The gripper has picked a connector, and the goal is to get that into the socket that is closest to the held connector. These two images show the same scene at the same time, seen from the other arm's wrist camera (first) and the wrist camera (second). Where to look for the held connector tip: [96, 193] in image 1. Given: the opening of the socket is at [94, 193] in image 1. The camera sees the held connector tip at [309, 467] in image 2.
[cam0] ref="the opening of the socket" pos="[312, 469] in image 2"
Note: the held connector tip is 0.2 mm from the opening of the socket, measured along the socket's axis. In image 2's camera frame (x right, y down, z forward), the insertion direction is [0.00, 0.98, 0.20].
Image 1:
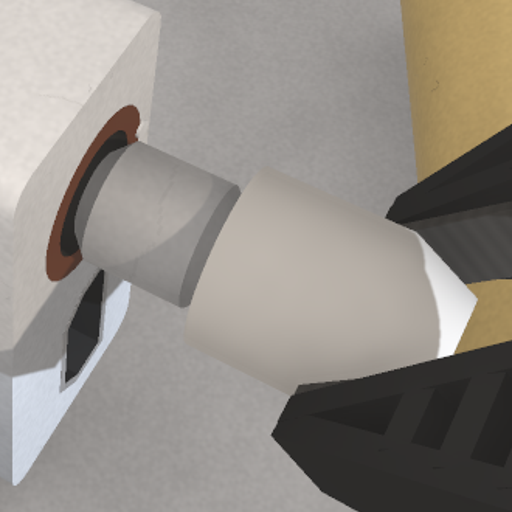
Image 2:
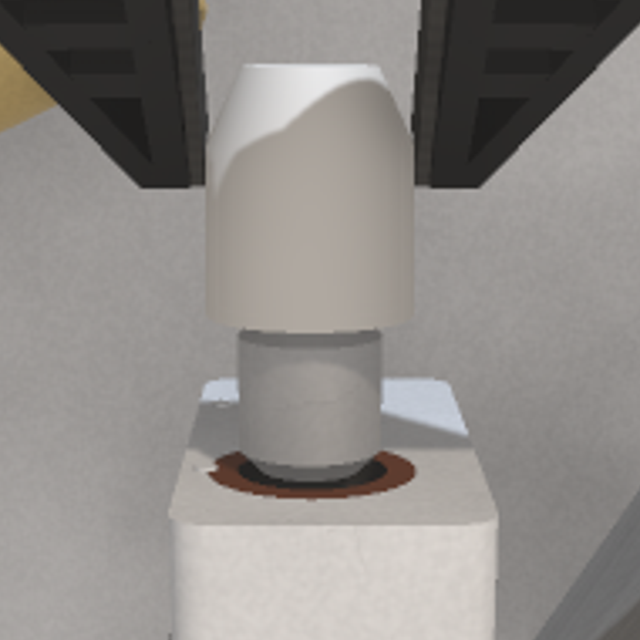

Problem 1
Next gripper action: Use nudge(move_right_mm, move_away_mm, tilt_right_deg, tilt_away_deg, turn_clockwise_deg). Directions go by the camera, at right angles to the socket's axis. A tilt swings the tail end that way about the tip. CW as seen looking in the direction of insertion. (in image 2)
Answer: nudge(0.2, -0.1, 0, 0, 0)
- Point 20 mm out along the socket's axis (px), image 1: [284, 284]
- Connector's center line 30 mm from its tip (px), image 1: [390, 331]
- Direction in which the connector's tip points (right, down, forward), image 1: [-0.86, -0.39, 0.34]
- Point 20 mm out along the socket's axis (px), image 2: [312, 247]
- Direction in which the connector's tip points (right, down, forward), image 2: [0.00, 0.98, 0.20]
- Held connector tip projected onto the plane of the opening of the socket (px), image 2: [309, 469]
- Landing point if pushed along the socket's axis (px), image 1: [95, 192]
